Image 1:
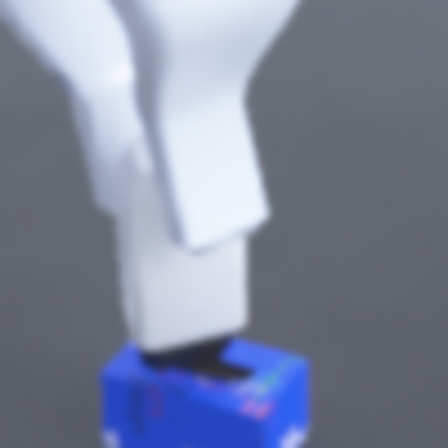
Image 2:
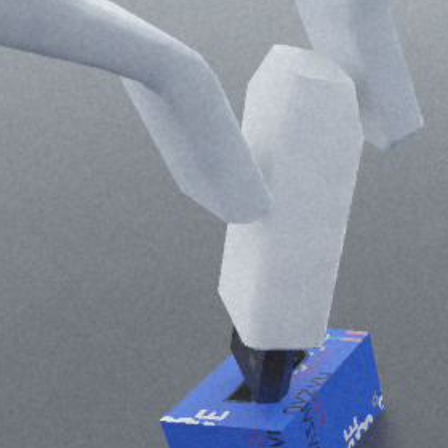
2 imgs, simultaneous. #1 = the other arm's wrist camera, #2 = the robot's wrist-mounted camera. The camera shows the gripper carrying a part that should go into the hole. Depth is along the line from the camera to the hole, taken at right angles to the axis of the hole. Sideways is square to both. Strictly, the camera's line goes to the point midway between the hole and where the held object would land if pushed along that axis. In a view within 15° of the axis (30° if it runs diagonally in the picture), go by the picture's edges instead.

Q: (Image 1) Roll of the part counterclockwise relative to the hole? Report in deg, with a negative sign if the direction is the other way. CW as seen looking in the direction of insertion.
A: 43
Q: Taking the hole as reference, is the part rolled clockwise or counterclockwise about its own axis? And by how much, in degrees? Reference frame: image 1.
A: counterclockwise, 43°
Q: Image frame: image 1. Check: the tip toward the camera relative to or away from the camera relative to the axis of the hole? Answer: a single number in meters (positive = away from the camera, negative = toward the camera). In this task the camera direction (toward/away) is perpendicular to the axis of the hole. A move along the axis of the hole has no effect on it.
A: 0.0012
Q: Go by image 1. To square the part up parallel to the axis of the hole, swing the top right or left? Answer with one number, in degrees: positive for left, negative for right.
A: -1
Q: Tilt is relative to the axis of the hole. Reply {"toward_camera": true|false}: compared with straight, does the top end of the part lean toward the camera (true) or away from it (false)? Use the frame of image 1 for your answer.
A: {"toward_camera": true}
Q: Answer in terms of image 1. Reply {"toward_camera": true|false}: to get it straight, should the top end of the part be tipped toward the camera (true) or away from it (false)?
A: {"toward_camera": false}
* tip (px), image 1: (187, 354)
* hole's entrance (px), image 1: (204, 365)
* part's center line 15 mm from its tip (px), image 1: (183, 290)
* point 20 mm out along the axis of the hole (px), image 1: (203, 249)
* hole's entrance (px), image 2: (272, 372)
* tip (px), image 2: (260, 375)
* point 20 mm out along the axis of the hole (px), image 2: (238, 244)
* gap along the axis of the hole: 0.0013 m
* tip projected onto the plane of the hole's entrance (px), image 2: (262, 383)
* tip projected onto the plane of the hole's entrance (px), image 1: (187, 361)
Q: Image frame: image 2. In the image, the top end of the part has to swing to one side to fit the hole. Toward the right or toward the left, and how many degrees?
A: Toward the left, 19°
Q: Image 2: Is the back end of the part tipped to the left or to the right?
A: right
